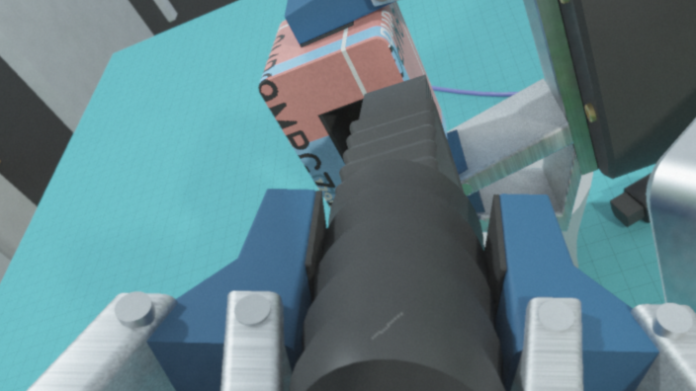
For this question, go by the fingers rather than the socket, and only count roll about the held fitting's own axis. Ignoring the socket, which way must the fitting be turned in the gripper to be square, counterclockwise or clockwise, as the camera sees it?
It must be turned clockwise in the gripper.

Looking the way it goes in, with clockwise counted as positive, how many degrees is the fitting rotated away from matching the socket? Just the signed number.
+3

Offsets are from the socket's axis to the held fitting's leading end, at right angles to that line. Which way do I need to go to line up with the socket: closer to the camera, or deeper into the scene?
Deeper into the scene.

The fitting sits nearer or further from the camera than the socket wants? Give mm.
Nearer, 10 mm.

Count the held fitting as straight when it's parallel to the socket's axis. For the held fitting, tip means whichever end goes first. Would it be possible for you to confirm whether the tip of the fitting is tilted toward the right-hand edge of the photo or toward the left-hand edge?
It is tilted toward the right-hand edge.

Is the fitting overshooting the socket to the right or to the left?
right

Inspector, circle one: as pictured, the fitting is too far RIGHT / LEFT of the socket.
Right

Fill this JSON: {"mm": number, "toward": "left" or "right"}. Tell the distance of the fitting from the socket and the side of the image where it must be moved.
{"mm": 11, "toward": "left"}

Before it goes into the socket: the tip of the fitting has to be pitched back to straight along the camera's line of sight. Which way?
Toward the lens

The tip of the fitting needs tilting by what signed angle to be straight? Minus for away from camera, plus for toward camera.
+8°
